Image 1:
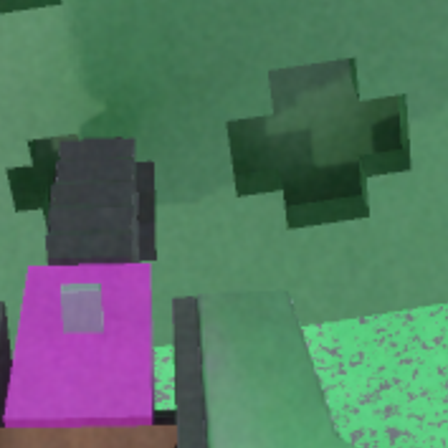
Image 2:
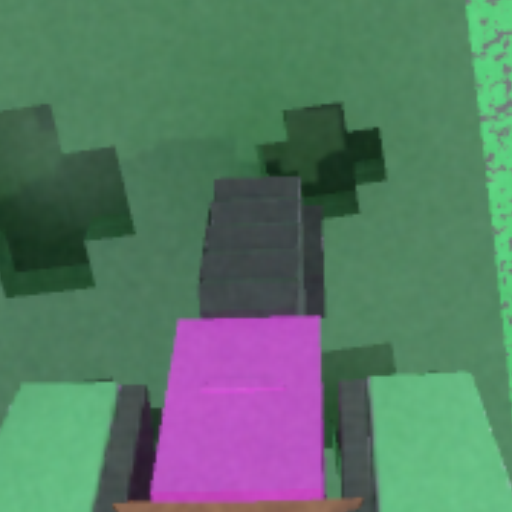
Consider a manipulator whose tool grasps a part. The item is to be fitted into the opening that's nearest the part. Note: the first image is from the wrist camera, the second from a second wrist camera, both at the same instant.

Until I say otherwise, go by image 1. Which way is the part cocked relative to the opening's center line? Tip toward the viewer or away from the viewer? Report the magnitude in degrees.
0.0°

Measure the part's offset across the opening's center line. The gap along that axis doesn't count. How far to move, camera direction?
6 mm away from the camera.

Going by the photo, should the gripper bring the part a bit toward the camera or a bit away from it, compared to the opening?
A bit away from the camera, 6 mm.

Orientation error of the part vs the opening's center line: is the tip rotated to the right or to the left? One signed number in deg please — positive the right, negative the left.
0.0

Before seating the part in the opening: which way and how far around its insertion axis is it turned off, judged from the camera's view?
clockwise 6.9°
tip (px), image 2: (266, 225)
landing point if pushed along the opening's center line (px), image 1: (107, 154)
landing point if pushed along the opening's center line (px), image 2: (268, 198)
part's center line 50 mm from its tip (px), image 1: (92, 402)
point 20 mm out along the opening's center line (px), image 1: (52, 254)
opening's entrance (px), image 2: (321, 163)
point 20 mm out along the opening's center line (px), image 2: (323, 236)
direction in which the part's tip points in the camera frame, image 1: [0.00, -0.34, 0.94]
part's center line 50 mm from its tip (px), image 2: (252, 477)
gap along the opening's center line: 8 mm
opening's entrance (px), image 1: (61, 183)
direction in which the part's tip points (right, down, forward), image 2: [0.00, -0.34, 0.94]
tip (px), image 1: (105, 179)
